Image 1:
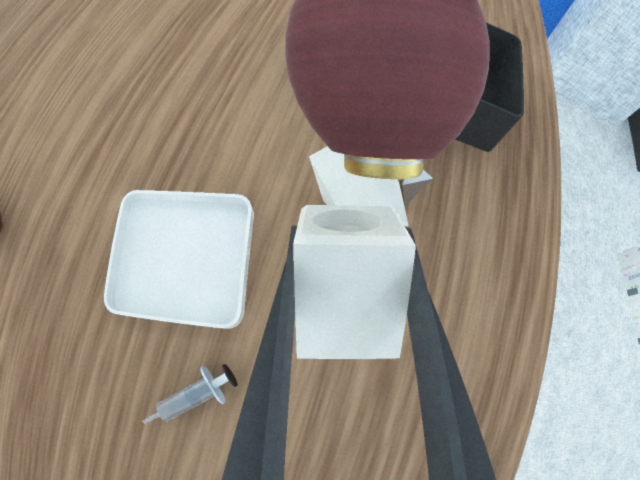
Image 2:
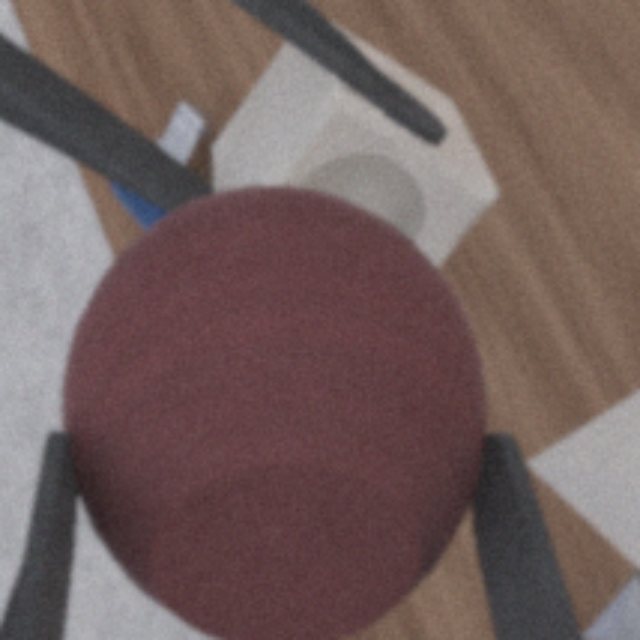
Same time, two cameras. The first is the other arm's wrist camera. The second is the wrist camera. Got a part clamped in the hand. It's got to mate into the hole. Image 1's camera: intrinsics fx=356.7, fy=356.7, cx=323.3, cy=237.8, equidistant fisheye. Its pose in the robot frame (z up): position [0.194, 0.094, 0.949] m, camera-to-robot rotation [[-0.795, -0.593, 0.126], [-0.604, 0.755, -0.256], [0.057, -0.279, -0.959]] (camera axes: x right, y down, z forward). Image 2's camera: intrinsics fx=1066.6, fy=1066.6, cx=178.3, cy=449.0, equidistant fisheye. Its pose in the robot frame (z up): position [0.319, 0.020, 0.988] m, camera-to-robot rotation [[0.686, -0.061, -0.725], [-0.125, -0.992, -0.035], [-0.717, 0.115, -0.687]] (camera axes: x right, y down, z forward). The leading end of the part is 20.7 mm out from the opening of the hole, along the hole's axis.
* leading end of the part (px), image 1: [383, 171]
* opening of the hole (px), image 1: [347, 219]
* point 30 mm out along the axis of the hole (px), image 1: [349, 134]
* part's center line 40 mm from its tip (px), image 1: [387, 37]
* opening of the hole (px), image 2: [358, 215]
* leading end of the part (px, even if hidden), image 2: [262, 269]
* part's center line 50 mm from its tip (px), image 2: [279, 473]
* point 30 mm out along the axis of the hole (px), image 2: [381, 304]
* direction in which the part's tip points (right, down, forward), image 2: [0.02, -0.65, 0.76]
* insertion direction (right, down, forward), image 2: [0.02, -0.65, 0.76]
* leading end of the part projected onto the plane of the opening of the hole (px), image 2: [257, 210]
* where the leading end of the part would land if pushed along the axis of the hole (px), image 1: [379, 236]
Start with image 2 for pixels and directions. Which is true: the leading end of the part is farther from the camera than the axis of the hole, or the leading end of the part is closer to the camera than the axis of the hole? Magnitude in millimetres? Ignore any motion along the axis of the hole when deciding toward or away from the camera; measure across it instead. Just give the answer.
closer, 4.3 mm
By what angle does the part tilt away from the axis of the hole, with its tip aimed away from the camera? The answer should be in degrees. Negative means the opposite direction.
0
